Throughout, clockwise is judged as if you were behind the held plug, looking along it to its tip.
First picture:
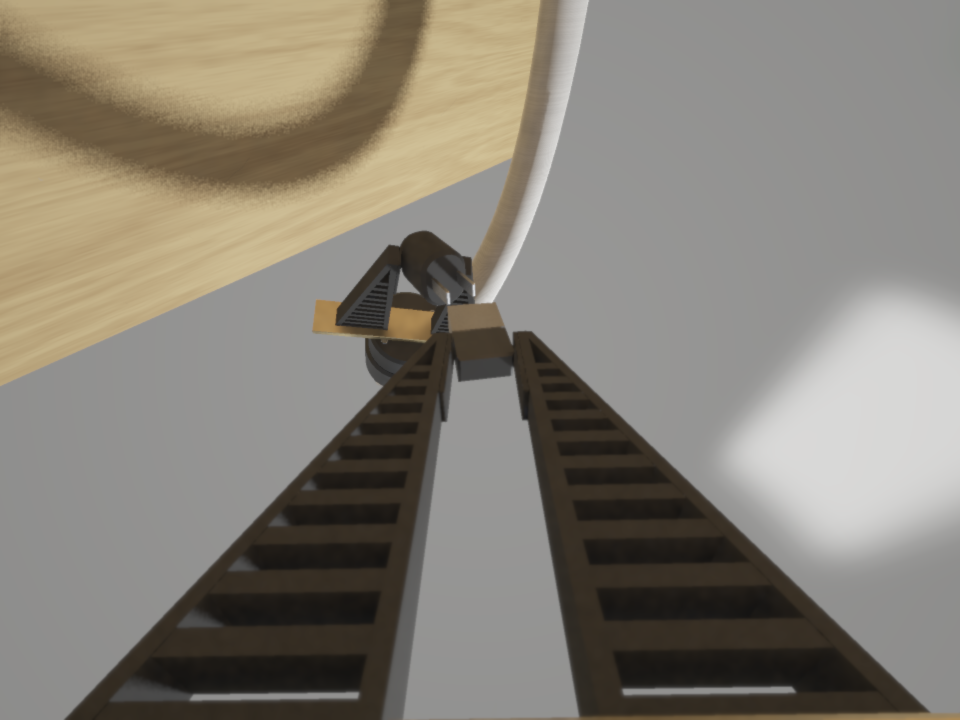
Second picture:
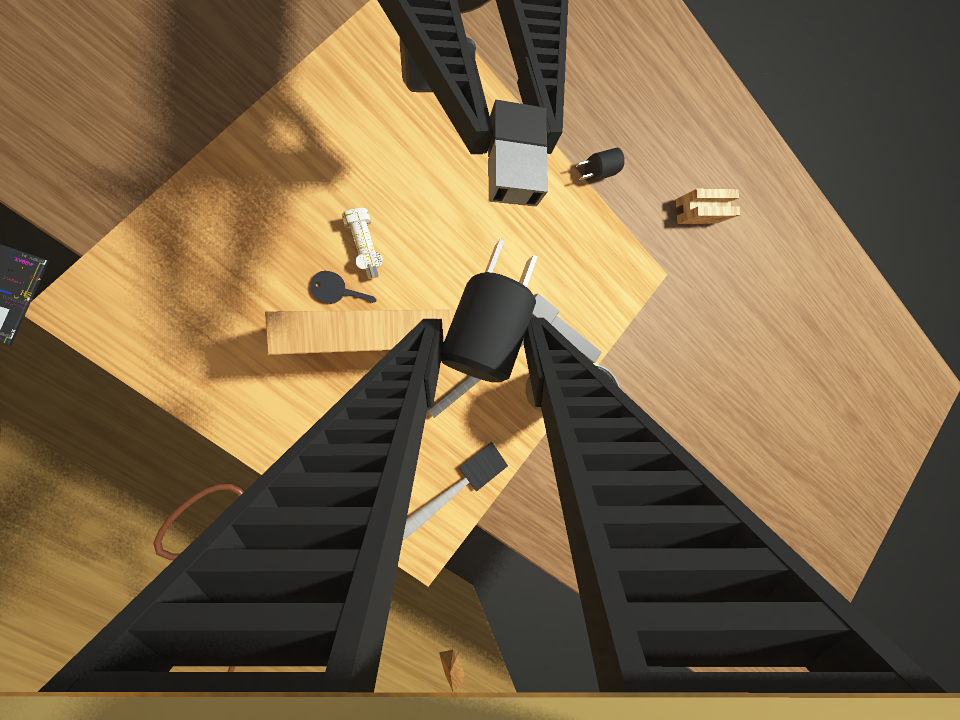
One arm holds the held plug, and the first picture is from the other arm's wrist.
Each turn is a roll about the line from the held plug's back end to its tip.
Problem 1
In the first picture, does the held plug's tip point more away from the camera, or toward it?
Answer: toward
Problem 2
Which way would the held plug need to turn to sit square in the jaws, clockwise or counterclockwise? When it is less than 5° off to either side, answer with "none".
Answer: counterclockwise
